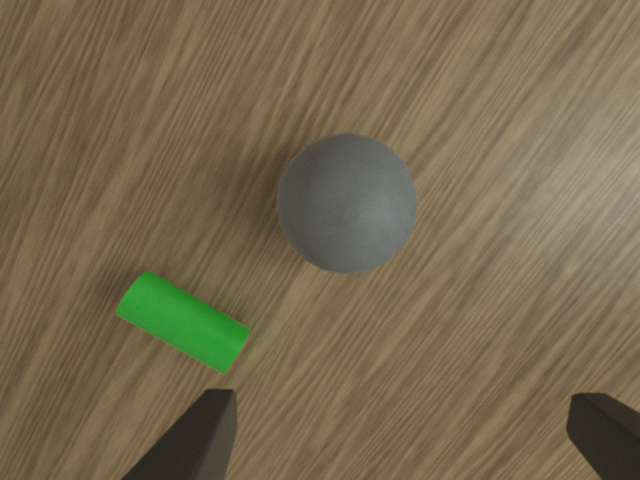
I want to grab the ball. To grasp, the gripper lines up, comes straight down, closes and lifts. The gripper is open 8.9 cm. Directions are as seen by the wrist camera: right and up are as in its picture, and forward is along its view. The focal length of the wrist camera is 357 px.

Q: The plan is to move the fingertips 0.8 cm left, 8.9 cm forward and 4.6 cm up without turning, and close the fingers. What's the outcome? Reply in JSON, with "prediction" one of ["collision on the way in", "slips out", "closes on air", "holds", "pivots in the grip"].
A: {"prediction": "holds"}
